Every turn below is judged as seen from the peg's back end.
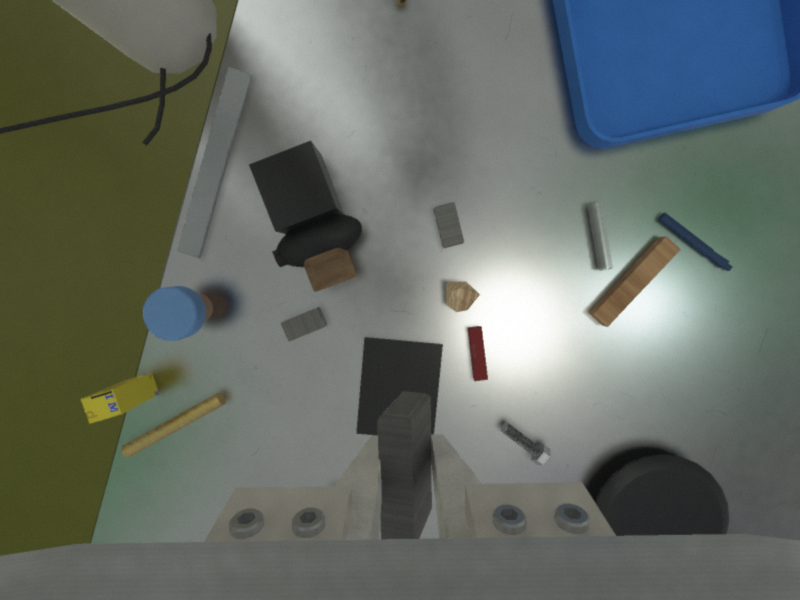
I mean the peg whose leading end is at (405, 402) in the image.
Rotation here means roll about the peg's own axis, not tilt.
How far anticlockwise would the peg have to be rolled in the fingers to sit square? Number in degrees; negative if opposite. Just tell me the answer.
-17.9
